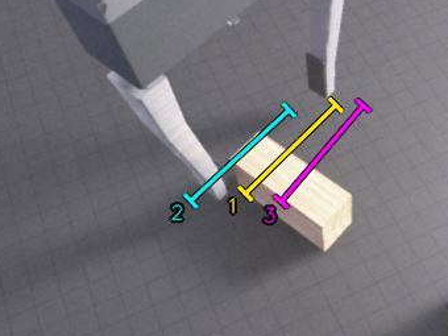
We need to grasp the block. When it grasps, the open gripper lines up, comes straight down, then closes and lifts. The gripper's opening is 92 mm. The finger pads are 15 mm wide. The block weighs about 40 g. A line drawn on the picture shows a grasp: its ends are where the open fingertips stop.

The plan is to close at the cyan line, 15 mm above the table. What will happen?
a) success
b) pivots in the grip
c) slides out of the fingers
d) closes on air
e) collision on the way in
d
